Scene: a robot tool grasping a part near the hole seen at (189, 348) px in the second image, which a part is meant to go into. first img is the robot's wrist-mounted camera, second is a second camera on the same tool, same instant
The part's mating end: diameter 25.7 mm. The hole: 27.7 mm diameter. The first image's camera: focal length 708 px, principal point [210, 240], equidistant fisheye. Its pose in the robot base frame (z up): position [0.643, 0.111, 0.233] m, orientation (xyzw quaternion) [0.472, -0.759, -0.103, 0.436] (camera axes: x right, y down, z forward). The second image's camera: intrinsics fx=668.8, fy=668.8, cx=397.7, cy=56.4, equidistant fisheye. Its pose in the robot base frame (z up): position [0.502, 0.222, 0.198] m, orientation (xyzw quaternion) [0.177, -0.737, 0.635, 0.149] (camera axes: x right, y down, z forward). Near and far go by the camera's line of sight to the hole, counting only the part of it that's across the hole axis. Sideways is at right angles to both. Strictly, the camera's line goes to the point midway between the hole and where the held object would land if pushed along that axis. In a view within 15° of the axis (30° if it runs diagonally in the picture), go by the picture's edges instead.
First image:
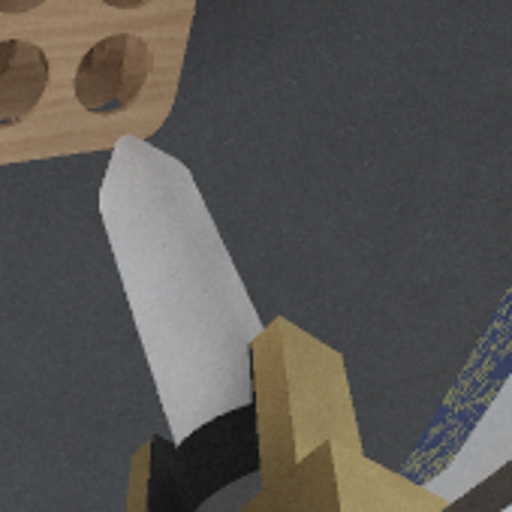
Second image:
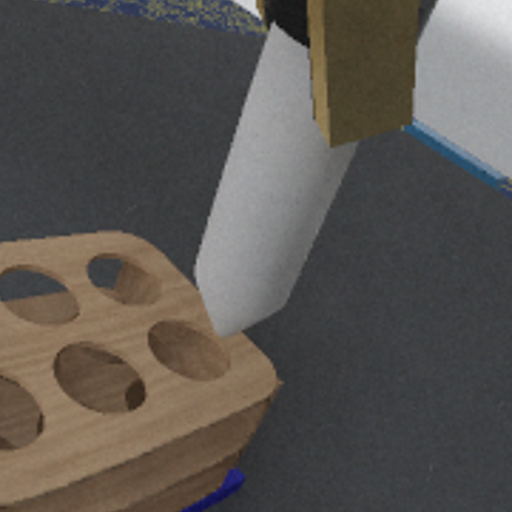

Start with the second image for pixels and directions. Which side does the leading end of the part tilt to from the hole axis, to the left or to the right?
right

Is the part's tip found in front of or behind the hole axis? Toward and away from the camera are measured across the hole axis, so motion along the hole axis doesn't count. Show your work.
The second image: leading end at [224, 328], hole at [189, 348]
The first image: leading end at [126, 143], hole at [115, 75]
Let g be the gap along the axis, d the offset away from the second image's camera, and s the offset to the right in the second image
s ≈ 6.9 mm
In the second image it looks 9.7 mm out along the axis: 0.78 g + 0.63 d - 0.01 s = 9.7
In the first image it looks 12.7 mm across the axis (down is positive): -0.94 d + 0.34 s = 12.7
Solving: g = 21.4 mm, d = -11.0 mm
So: in front

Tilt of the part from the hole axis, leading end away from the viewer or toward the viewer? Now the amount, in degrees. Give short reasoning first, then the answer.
If it were straight, the part would be seen about 54° from end-on
It's seen about 38° from end-on
Its tail end leans 54 - 38 = 16° toward the viewer, so its leading end points away from the viewer
So: 16° away

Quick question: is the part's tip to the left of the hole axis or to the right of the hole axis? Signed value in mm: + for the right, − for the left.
+6.9
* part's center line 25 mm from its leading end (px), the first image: [148, 198]
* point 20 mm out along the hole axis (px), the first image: [147, 103]
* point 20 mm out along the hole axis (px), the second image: [210, 302]
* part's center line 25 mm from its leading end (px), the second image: [244, 273]
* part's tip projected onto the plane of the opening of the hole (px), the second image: [201, 378]
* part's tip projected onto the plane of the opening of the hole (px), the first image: [93, 110]
